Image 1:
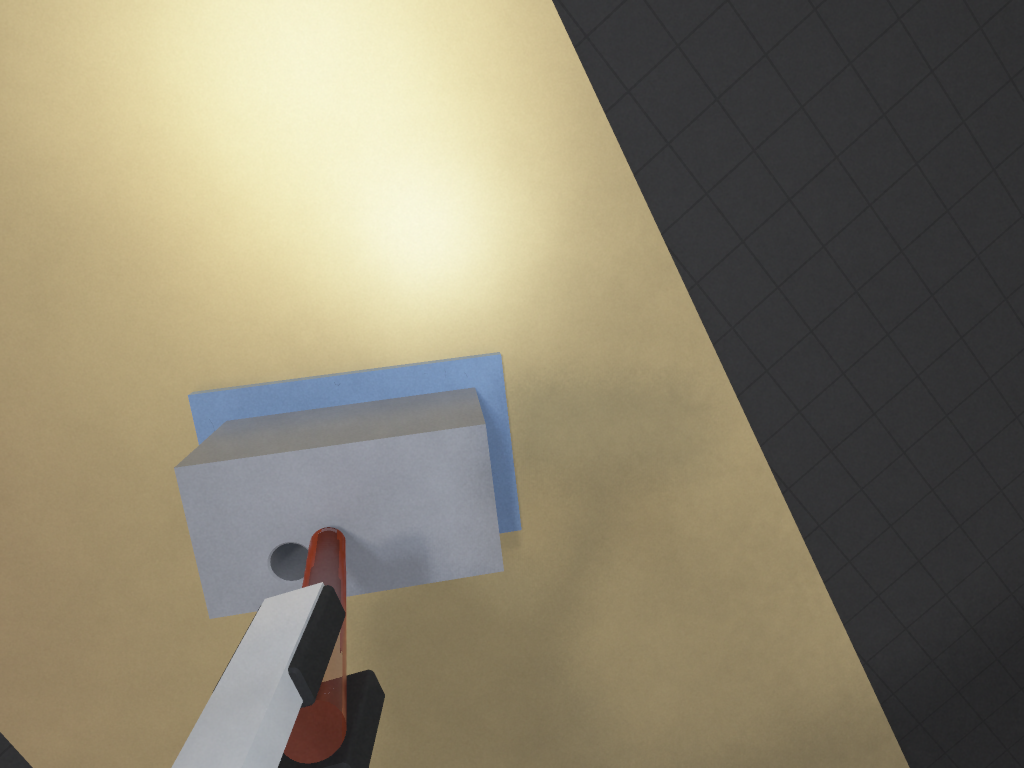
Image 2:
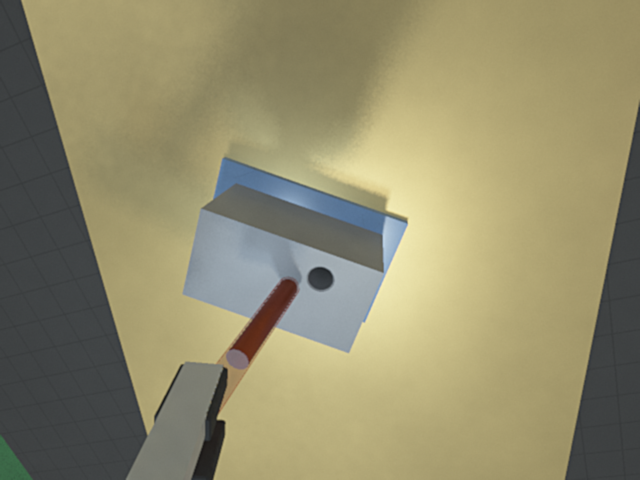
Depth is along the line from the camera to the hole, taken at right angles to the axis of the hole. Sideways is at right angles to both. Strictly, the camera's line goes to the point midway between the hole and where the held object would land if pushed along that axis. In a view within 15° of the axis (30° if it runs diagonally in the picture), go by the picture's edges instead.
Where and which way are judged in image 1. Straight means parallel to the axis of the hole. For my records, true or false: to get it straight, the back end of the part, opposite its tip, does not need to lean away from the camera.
False
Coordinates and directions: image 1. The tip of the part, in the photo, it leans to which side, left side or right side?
left
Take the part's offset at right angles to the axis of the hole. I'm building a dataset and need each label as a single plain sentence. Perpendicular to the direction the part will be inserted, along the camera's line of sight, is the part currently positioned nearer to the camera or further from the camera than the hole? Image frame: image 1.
It is positioned nearer to the camera.
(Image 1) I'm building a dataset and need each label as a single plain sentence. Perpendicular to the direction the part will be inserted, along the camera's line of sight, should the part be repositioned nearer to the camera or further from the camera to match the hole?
It should be repositioned further from the camera.
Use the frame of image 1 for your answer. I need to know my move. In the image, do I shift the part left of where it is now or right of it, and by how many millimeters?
Left of it, 7.6 mm
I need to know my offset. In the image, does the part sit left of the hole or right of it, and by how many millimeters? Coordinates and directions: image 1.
Right of it, 7.6 mm
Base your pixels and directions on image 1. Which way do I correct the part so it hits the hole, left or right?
left
